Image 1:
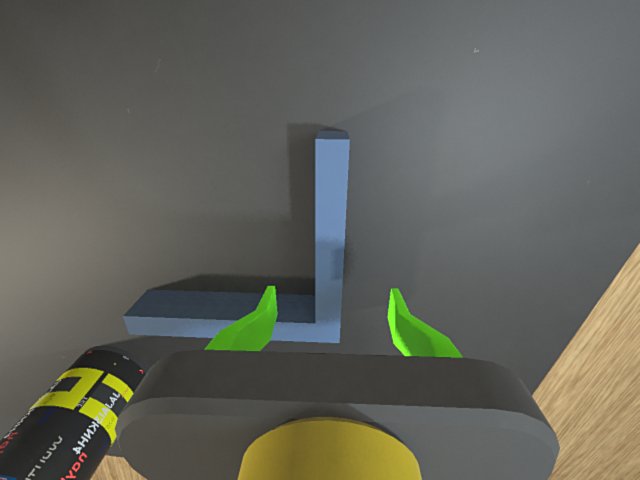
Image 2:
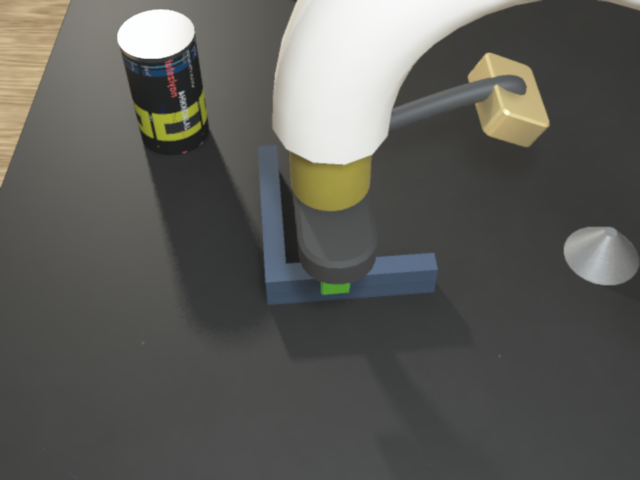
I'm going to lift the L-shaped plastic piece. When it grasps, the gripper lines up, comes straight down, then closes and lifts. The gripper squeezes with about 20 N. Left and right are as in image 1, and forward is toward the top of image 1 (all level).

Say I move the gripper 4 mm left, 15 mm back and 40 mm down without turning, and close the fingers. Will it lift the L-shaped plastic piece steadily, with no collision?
Yes

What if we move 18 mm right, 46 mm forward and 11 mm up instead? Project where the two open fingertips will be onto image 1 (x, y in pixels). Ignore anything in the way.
(304, 239) and (442, 241)

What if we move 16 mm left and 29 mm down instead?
(260, 272) and (358, 274)

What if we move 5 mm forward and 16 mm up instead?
(270, 312) and (395, 315)

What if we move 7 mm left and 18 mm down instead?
(270, 282) and (374, 285)

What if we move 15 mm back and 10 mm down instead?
(281, 310) and (384, 313)

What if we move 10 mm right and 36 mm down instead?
(300, 268) and (396, 270)
